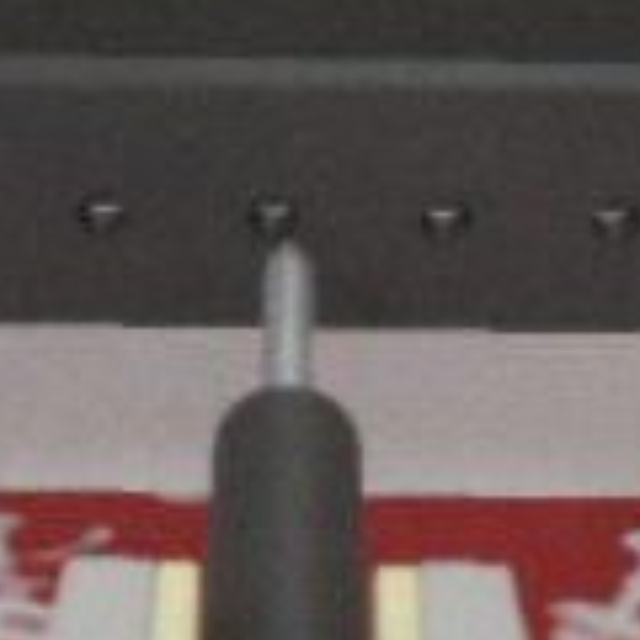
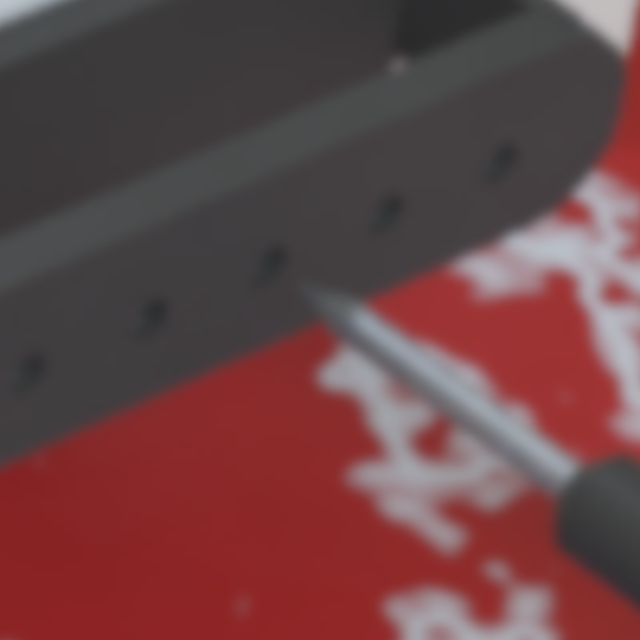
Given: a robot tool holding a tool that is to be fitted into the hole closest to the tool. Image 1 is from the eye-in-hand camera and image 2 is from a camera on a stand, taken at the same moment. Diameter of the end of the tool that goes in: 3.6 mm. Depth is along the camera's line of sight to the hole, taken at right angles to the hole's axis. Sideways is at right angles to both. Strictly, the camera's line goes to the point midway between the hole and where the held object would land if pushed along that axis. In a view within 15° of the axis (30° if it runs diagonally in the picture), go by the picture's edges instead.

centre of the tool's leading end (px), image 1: [288, 241]
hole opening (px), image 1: [273, 217]
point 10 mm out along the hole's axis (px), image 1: [272, 273]
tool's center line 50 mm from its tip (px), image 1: [286, 561]
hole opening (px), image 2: [268, 266]
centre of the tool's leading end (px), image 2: [302, 286]
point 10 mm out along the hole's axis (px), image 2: [349, 330]
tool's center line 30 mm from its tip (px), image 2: [553, 471]
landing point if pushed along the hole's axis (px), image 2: [278, 268]
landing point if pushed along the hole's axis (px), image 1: [289, 225]
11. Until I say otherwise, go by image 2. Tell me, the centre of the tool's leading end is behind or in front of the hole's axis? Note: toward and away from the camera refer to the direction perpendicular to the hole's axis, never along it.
behind
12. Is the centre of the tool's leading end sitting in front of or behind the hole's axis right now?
behind
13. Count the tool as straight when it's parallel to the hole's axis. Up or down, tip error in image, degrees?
Down 2°
